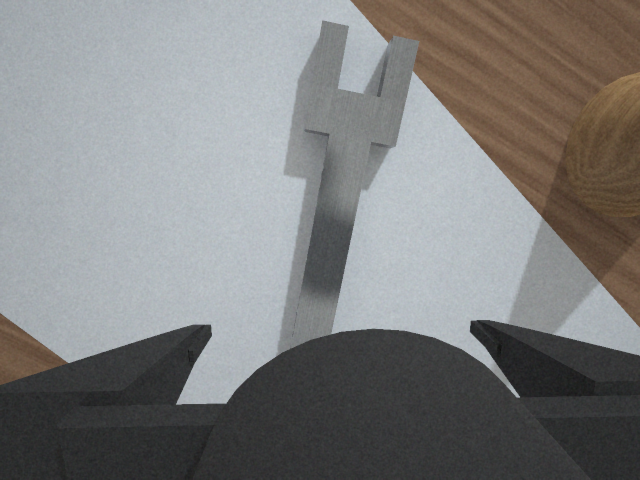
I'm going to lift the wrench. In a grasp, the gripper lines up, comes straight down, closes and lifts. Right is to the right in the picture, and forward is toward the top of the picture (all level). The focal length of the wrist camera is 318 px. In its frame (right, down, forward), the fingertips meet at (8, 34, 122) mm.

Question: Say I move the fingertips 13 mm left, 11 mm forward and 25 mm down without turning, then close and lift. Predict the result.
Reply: It's held firmly, and lifts cleanly.

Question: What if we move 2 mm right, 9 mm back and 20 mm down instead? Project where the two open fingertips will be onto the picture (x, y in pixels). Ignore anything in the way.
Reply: (232, 325) and (451, 322)

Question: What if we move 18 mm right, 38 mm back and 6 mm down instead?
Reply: (266, 404) and (496, 400)

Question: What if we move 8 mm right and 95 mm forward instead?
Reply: (216, 54) and (522, 54)
